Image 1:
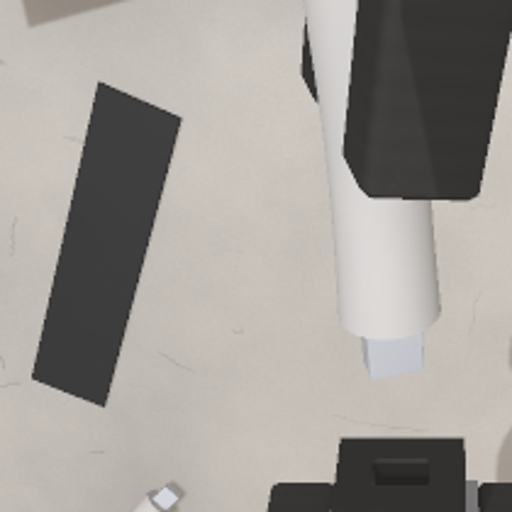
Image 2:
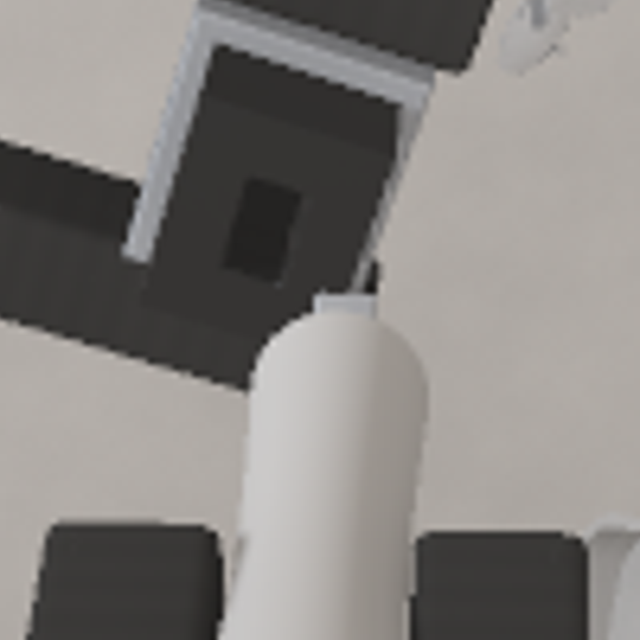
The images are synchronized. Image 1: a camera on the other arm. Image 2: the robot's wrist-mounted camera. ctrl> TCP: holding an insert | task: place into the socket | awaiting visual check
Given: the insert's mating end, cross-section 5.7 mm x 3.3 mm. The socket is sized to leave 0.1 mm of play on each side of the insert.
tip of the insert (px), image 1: (394, 366)
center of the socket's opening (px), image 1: (400, 472)
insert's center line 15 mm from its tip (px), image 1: (383, 235)
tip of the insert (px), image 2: (346, 338)
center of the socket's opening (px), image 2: (264, 232)
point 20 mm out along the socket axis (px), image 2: (233, 406)
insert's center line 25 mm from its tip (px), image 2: (319, 589)
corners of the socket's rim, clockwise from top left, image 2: (249, 176), (310, 196), (280, 286), (219, 267)
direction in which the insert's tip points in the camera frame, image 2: [-0.01, -0.56, 0.83]
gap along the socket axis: 10 mm
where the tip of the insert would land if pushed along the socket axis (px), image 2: (356, 255)
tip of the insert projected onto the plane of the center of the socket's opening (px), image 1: (399, 439)

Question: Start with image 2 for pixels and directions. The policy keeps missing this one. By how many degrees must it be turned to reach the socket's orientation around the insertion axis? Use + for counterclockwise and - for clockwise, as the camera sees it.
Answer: -17.7°

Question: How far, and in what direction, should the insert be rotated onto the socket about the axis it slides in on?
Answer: 17.7 degrees clockwise

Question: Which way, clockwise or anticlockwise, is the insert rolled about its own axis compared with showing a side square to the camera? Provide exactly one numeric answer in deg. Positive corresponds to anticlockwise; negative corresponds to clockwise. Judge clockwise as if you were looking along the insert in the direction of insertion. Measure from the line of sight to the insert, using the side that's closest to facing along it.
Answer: +5.9

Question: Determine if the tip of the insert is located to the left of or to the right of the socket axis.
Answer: right

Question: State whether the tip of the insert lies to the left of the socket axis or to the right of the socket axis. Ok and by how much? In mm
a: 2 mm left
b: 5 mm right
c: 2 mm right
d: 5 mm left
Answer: b
